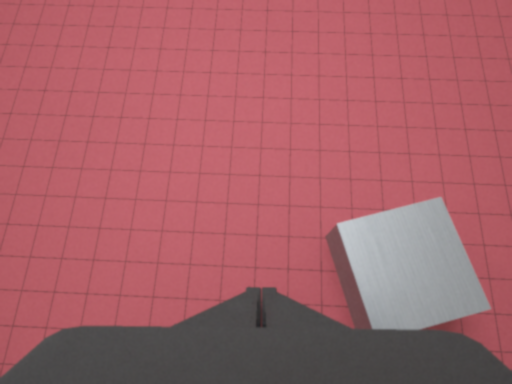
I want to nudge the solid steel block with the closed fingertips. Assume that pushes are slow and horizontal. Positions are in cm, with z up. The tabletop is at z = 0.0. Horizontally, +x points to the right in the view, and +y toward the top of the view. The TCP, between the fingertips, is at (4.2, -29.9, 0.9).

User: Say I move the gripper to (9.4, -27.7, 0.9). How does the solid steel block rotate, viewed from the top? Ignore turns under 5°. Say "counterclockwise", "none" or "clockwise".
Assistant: clockwise
